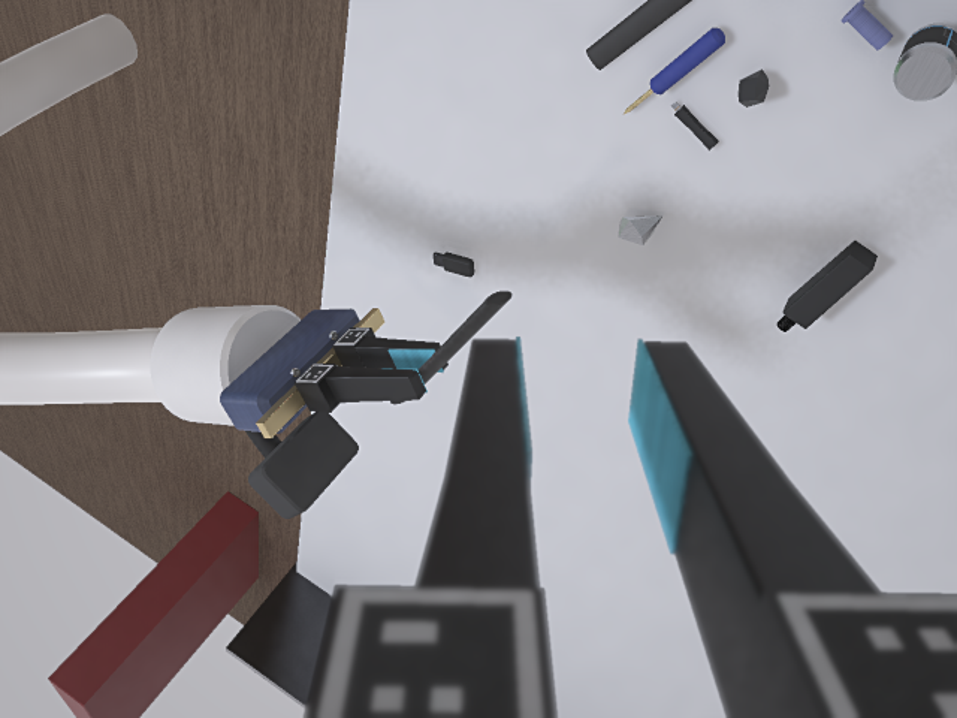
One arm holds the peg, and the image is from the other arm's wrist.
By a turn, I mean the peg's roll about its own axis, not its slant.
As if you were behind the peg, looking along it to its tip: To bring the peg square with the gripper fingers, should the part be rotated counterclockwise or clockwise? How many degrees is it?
20° clockwise

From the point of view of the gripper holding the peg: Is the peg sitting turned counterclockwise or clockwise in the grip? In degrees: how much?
20° counterclockwise

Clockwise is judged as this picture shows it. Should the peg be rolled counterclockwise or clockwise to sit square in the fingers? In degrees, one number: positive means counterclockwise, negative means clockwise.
20

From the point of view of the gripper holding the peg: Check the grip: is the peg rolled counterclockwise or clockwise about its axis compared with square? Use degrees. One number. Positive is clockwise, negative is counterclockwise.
-20
